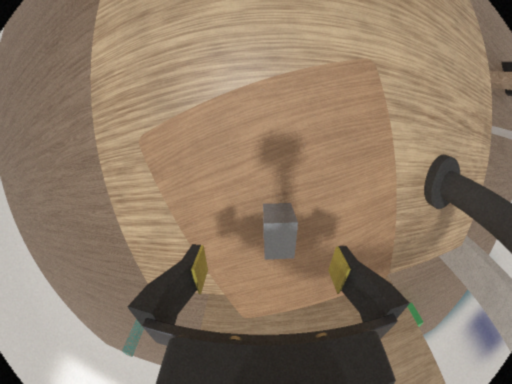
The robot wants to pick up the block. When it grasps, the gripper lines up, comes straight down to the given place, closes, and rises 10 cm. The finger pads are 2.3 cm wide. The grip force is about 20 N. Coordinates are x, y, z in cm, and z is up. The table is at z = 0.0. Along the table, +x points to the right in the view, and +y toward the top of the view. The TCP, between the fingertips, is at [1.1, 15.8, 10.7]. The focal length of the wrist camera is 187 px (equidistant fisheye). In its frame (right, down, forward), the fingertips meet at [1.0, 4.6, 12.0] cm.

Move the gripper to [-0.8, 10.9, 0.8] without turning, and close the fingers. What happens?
A finger hits the block on the way in.

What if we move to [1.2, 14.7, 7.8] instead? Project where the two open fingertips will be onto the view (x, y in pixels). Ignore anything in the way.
[217, 245] and [320, 246]

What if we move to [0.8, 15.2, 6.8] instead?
[214, 233] and [313, 235]
